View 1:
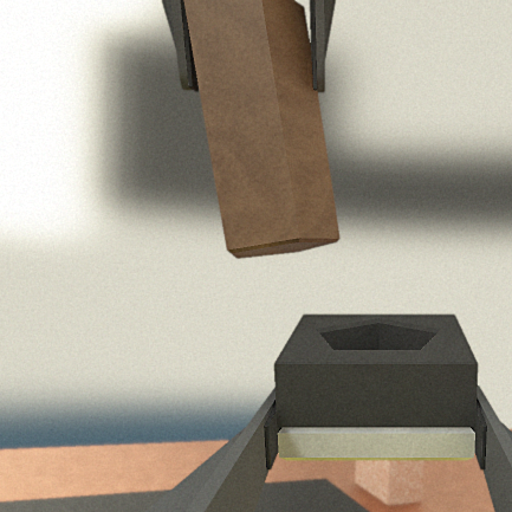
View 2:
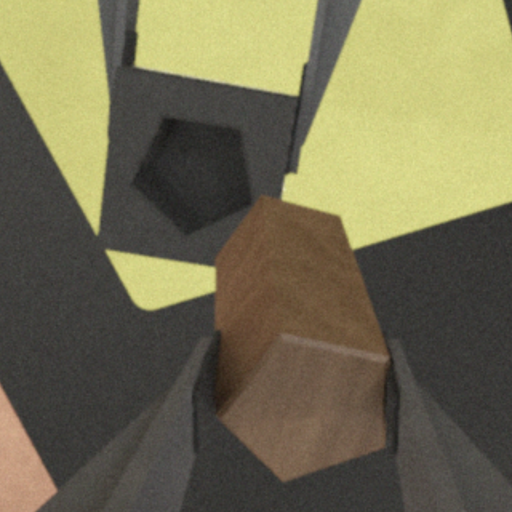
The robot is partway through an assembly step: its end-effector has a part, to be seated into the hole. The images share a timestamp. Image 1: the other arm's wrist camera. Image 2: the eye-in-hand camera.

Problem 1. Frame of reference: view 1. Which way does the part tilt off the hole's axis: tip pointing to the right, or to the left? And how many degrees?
7° right

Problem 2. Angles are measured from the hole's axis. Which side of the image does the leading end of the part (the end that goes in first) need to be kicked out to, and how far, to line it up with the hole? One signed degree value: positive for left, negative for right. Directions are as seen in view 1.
7°

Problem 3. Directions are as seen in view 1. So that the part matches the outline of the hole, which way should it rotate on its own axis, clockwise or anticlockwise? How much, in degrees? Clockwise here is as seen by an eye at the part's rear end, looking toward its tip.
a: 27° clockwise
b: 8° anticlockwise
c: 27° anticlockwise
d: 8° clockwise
b

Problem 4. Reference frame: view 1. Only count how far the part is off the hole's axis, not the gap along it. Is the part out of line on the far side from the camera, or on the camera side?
On the far side from the camera, 13.7 mm.

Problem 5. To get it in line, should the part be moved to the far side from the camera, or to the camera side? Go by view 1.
To the camera side, 13.7 mm.

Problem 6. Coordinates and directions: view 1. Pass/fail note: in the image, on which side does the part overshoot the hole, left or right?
Left

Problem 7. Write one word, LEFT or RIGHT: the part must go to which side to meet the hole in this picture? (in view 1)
RIGHT

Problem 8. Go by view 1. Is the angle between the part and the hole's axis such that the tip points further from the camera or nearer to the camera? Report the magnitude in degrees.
12° nearer

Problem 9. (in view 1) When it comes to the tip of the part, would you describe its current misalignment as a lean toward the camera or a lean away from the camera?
Toward
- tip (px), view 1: [280, 250]
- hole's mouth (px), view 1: [377, 334]
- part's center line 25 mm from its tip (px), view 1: [265, 152]
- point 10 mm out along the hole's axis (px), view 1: [377, 295]
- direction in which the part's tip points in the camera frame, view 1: [0.15, 0.99, 0.09]
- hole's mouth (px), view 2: [194, 175]
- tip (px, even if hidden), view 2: [284, 253]
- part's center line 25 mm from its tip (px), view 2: [293, 305]
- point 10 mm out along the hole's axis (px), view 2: [188, 181]
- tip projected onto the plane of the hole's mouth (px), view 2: [287, 235]
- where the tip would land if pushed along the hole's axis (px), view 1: [284, 323]
